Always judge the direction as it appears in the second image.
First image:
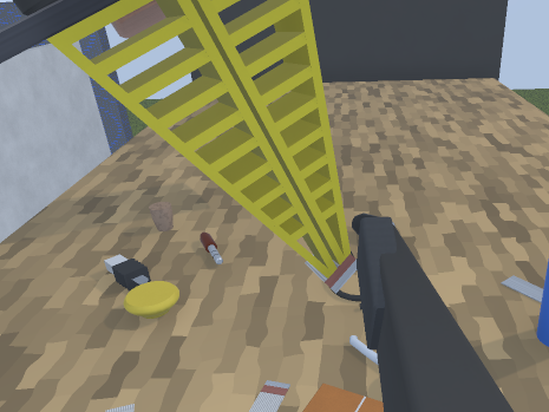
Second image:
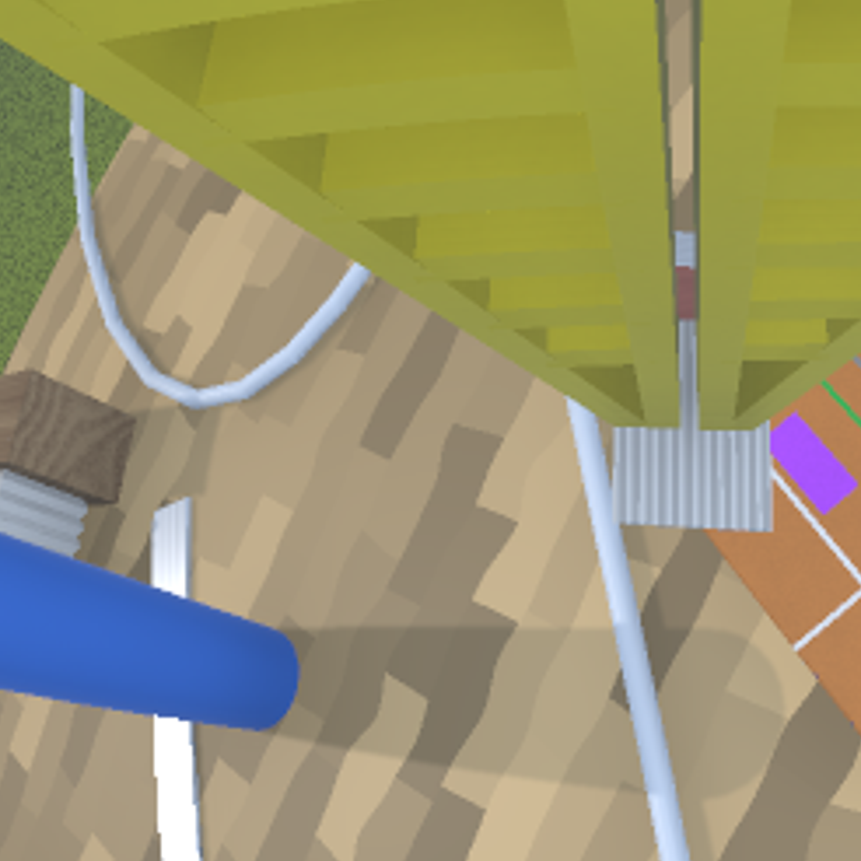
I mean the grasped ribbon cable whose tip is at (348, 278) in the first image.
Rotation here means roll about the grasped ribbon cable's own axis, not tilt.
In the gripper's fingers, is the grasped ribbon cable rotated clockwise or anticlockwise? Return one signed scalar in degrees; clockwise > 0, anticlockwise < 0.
16
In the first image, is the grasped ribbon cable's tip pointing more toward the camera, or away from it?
Toward
